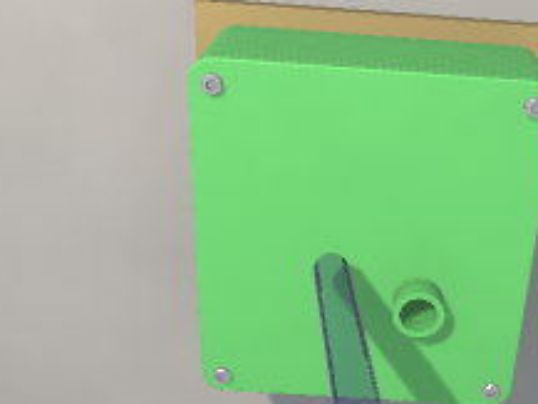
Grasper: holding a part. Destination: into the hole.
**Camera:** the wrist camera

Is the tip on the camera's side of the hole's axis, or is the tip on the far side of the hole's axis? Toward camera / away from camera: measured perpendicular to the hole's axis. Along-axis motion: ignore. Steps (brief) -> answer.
Tip at [331, 268], hole at [418, 315]
Gap along the axis ≈ 1.8 mm
Pushed straight in, it lands at [331, 265]
Its miss has a component of 45.7 px towards the camera
Scale that way ≈ 3.66 px/mm
Offset = 45.7 / 3.66 = 12.5 mm
Final answer: Camera's side
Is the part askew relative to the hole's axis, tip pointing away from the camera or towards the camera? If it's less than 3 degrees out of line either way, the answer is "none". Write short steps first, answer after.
Tip at [331, 268]
50 mm back along its center line: [353, 382]
If it were straight, that would be at [311, 396]
The difference has a component of 14.0 px towards the camera
At about 4.51 px/mm, that's 14.0 / 4.51 = 3.1 mm
Its back end leans asin(3.1 / 50) = 4° that way, so its tip points away from the camera
Final answer: Away
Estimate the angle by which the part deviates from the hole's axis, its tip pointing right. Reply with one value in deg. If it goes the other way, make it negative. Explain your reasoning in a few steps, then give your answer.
Tip at [331, 268]
50 mm back along its center line: [353, 382]
If it were straight, that would be at [311, 396]
The difference has a component of 40.8 px right
At about 5.53 px/mm, that's 40.8 / 5.53 = 7.4 mm
Its back end leans asin(7.4 / 50) = 9° that way, so its tip points left
Final answer: -9
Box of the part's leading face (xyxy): [313, 252, 348, 284]
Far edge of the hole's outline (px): [417, 331]
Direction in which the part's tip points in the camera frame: [-0.15, -0.44, 0.89]
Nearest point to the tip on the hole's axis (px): [418, 319]
